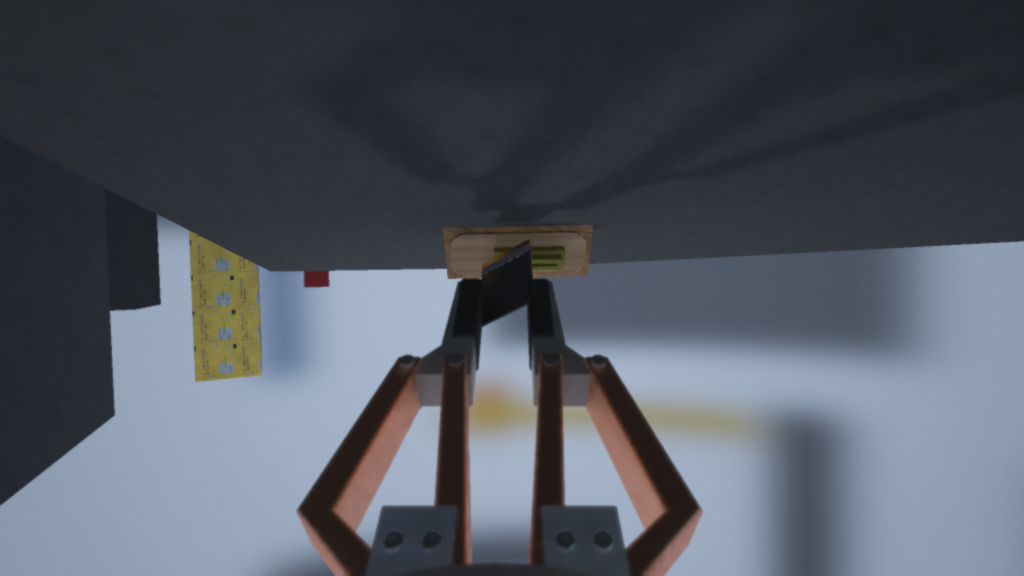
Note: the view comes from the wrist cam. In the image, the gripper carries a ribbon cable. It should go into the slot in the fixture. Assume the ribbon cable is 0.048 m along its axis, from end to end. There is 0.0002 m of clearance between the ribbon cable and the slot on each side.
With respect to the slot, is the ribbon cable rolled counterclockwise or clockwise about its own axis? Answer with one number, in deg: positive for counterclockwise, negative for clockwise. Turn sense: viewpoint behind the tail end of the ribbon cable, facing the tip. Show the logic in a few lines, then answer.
Across its tip, its midline runs from (483, 264) to (530, 239)
Matched to the slot, that would run from (478, 252) to (533, 252)
So it's rolled about 32° counterclockwise
Answer: 32
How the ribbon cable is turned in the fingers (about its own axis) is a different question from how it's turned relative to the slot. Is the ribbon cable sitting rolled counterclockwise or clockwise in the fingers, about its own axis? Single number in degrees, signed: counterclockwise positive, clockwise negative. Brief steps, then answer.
Across its tip, its midline runs from (483, 264) to (530, 239)
Square in the fingers, that would run from (478, 252) to (533, 252)
So it's rolled about 32° counterclockwise
Answer: 32
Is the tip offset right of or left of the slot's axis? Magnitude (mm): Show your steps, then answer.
Tip at (506, 252), slot at (530, 265)
Gap along the axis ≈ 5.1 mm
Pushed straight in, it lands at (505, 247)
Its miss has a component of 22.3 px left
Scale that way ≈ 2.04 px/mm
Offset = 22.3 / 2.04 = 10.9 mm
Answer: left, 10.9 mm
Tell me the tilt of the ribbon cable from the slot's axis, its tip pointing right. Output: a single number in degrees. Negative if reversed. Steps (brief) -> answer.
Tip at (506, 252)
30 mm back along its center line: (505, 288)
If it were straight, that would be at (508, 287)
The difference has a component of 3.0 px left
At about 2.37 px/mm, that's 3.0 / 2.37 = 1.3 mm
Its tail end leans asin(1.3 / 30) = 2° that way, so its tip points right
Answer: 2
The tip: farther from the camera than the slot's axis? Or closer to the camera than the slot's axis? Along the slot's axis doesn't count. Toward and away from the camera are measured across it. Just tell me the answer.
closer
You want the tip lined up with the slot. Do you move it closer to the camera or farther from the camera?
farther
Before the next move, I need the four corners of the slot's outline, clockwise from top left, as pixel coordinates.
(503, 264), (557, 263), (556, 266), (503, 267)
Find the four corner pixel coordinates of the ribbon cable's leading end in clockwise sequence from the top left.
(482, 264), (529, 238), (530, 240), (483, 265)
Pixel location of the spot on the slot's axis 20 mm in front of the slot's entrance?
(533, 288)
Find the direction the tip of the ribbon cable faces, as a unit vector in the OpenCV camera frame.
[0.00, -0.57, 0.82]
